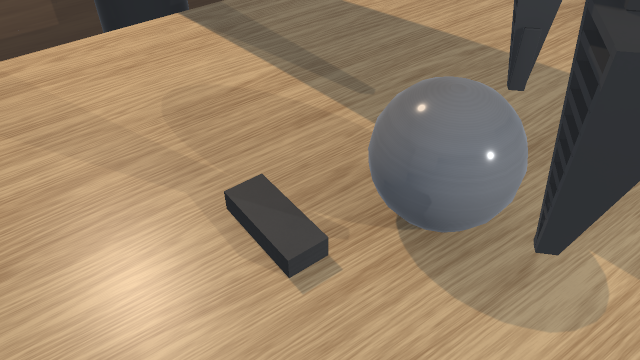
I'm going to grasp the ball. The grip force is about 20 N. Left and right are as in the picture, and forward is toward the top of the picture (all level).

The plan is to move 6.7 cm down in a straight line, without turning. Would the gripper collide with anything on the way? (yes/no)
yes
